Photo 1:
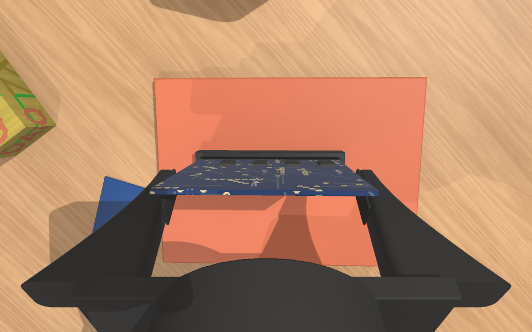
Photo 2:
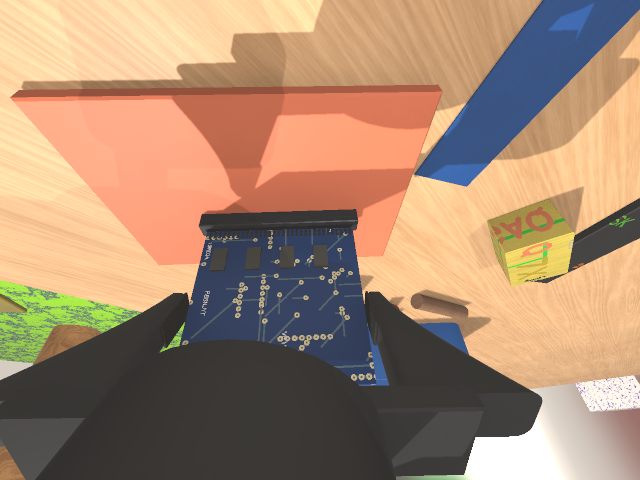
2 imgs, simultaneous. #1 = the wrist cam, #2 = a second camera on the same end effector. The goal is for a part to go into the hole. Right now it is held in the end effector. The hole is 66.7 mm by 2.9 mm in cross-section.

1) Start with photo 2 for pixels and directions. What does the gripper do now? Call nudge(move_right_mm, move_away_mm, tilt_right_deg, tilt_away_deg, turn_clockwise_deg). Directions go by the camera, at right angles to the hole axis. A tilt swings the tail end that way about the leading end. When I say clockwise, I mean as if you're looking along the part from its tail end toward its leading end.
nudge(-0.3, 0.4, 0, 0, 0)
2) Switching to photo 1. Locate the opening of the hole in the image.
(269, 159)
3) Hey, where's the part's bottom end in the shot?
(268, 161)
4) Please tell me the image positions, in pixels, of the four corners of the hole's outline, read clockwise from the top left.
(200, 156), (340, 157), (340, 163), (200, 162)
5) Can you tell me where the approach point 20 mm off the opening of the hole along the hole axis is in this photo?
(268, 166)
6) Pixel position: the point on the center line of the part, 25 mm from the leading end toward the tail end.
(267, 169)
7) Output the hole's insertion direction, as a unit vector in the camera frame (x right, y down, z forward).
[0.04, -0.16, 0.99]
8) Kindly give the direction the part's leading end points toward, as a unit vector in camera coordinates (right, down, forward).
[0.03, -0.16, 0.99]
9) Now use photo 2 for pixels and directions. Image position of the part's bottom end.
(280, 230)
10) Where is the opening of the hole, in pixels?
(280, 228)
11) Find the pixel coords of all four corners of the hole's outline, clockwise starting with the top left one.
(205, 229), (352, 224), (352, 228), (207, 233)
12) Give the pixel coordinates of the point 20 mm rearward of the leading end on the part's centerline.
(279, 268)
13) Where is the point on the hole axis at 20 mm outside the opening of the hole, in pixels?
(278, 266)
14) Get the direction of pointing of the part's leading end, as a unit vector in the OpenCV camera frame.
[-0.05, -0.81, 0.59]
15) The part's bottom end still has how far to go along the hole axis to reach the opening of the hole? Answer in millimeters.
1.4 mm
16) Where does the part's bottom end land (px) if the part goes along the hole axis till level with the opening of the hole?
(280, 228)
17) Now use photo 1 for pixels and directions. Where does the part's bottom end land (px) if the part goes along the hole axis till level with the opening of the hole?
(268, 160)
